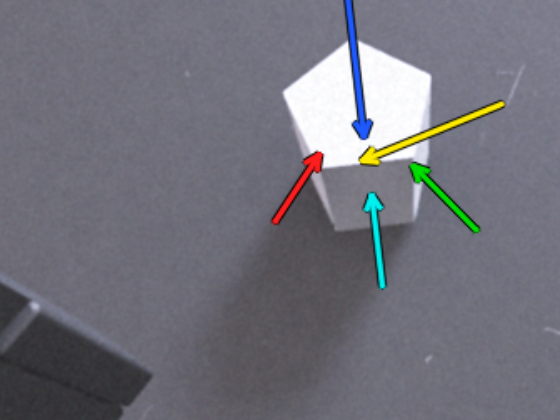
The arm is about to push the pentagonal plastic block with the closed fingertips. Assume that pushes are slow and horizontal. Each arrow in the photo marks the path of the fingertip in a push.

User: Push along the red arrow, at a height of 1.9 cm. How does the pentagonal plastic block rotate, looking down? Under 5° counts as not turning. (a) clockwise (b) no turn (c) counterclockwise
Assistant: a

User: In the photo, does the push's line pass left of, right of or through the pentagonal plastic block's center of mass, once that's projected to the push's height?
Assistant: Left of it

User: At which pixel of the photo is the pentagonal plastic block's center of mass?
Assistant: (365, 144)

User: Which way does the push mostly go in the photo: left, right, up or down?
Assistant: up
